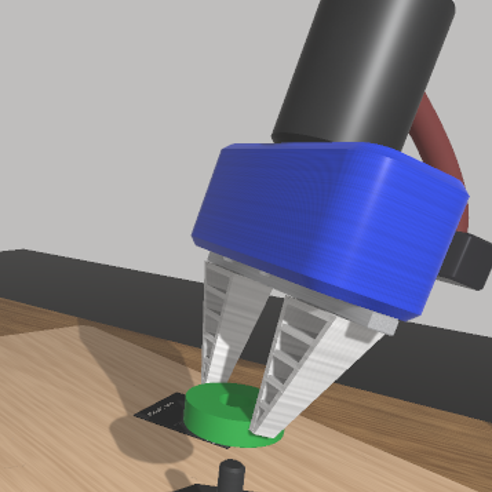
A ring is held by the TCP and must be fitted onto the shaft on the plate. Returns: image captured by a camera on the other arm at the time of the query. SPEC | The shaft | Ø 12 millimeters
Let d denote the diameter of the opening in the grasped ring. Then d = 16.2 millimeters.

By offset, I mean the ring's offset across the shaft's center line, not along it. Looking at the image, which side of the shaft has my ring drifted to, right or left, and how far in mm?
Left, 1.9 mm

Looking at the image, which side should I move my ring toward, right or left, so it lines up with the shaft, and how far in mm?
Right, 1.9 mm

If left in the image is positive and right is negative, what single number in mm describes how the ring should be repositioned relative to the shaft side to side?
-1.9 mm
